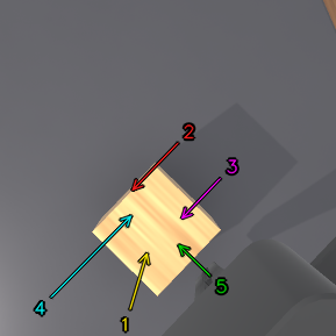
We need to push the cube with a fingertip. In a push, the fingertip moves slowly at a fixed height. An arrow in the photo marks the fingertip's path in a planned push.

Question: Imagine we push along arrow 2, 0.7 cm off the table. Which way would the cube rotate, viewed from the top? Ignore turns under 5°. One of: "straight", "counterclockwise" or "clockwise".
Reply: counterclockwise
